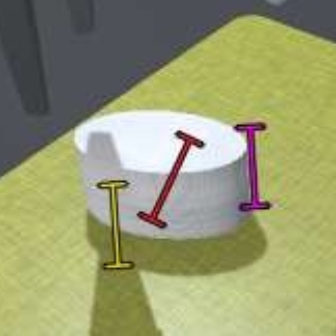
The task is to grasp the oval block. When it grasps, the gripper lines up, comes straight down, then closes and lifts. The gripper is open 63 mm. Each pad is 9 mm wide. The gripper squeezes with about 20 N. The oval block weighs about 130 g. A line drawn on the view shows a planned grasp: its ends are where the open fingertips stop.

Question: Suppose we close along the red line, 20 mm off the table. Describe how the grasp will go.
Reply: It's held firmly, and lifts cleanly.
